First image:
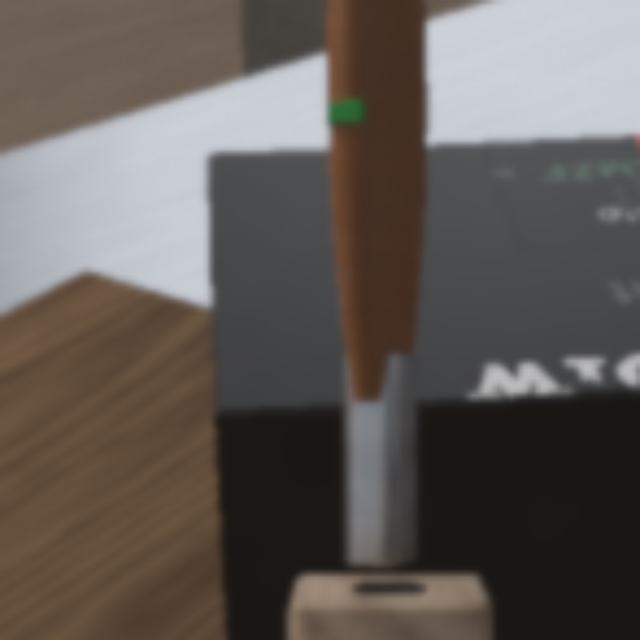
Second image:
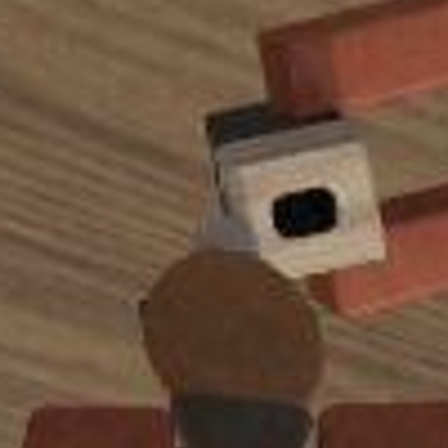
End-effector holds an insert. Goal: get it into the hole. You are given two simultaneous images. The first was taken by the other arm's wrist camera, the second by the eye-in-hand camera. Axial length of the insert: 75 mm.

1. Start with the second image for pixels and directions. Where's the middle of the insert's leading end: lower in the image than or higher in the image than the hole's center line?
Lower
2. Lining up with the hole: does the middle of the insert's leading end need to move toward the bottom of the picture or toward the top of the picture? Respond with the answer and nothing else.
Up
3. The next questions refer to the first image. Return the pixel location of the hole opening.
(389, 588)
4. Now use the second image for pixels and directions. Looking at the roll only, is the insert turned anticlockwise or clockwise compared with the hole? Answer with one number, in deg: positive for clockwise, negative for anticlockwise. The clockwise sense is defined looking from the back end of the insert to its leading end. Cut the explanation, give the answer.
19
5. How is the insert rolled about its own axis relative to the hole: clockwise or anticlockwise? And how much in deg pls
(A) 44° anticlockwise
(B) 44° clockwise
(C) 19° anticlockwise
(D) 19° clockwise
D
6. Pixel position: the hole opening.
(304, 213)
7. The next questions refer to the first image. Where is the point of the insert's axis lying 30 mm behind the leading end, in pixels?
(379, 111)
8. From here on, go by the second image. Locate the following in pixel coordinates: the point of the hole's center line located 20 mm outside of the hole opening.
(328, 260)
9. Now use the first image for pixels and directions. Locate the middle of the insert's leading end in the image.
(381, 562)
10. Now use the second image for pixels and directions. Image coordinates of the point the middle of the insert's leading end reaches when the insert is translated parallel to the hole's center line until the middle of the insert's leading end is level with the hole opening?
(225, 234)
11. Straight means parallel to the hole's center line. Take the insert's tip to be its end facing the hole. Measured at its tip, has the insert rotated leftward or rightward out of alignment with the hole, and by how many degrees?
Rightward, 2°
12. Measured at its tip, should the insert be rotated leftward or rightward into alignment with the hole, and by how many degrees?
Leftward, 2°
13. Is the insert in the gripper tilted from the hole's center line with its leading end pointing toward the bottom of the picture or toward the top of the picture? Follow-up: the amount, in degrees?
Up, 1°
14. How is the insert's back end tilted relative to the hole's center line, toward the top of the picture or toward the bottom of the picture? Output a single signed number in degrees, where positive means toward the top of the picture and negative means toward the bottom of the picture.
-1
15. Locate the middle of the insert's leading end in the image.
(225, 236)
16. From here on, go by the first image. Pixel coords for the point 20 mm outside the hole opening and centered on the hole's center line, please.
(389, 267)
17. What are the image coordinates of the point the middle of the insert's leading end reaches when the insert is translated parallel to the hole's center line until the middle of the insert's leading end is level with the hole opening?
(381, 573)
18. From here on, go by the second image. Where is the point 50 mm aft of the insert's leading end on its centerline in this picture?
(238, 396)
